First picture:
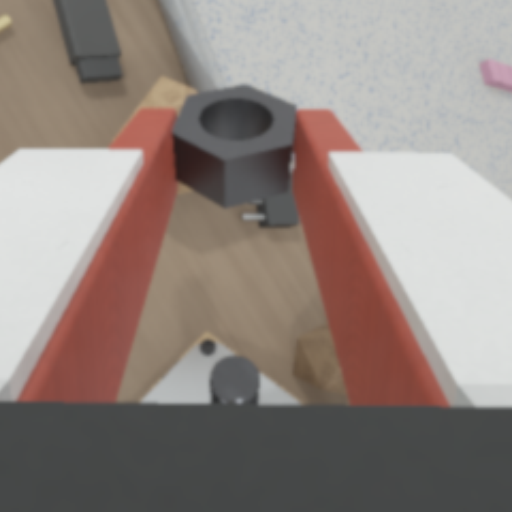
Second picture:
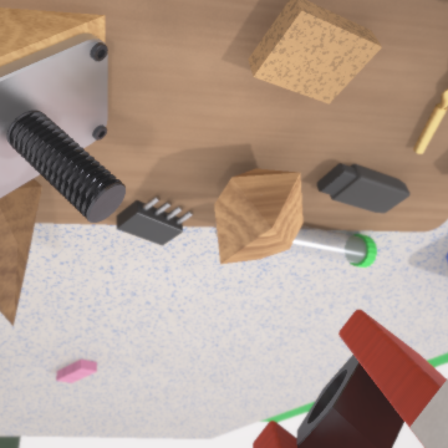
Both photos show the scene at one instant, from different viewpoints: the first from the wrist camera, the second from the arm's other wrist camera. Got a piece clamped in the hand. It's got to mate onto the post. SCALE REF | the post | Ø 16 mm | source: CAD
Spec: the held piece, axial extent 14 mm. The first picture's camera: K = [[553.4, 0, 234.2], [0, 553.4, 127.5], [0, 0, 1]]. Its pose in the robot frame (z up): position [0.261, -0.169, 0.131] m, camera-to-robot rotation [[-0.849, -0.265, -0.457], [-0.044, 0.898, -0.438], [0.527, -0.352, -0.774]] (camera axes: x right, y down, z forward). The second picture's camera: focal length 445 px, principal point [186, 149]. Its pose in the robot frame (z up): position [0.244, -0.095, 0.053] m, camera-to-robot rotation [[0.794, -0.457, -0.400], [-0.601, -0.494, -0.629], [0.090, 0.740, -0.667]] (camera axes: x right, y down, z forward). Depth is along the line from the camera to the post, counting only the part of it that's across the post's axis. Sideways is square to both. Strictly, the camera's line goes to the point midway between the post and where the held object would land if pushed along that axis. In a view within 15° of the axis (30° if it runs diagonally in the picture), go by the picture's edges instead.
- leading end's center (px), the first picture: [235, 166]
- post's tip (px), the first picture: [234, 377]
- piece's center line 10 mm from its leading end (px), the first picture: [236, 131]
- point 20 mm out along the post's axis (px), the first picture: [235, 338]
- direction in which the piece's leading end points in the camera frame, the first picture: [-0.01, 0.81, 0.58]
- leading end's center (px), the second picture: [327, 396]
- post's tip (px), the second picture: [108, 204]
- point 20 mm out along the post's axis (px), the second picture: [153, 246]
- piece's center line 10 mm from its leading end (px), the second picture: [362, 428]
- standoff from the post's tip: 78.5 mm
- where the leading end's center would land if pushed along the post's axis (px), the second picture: [118, 205]
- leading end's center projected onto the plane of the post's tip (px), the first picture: [233, 357]
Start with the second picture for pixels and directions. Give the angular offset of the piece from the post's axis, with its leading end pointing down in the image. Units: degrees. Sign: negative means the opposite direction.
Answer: 0
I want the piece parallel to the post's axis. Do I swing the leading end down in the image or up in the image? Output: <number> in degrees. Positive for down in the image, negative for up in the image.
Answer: 0
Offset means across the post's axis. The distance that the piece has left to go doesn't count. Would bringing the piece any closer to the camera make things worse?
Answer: No
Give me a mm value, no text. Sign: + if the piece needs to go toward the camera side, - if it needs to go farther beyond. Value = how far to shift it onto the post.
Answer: 6.2
